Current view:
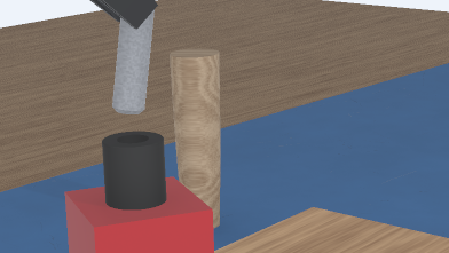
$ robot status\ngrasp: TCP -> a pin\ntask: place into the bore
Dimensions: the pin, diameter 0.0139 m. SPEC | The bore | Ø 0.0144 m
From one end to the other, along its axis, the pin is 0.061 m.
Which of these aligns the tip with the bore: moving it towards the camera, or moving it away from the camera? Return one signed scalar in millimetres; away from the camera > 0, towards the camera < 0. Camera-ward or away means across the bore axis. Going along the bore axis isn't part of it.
6.0
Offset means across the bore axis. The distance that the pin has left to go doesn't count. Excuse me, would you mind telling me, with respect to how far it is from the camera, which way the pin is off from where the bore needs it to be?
Too near the camera
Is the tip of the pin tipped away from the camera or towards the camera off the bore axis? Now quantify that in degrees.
3.4° towards
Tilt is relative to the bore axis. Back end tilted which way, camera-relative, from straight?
Away from the camera.
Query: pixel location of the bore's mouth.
[132, 138]
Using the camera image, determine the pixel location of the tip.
[127, 112]
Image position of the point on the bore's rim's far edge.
[132, 134]
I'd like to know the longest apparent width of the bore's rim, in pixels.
33
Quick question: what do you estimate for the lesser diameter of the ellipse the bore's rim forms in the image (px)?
9
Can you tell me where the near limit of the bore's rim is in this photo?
[133, 143]
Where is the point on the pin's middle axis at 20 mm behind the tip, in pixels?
[132, 66]
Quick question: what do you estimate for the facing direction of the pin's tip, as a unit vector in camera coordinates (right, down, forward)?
[-0.10, 0.98, 0.17]
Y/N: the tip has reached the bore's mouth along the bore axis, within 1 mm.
no
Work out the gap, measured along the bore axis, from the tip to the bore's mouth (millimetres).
13.4
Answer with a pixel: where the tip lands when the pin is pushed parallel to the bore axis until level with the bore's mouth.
[129, 142]
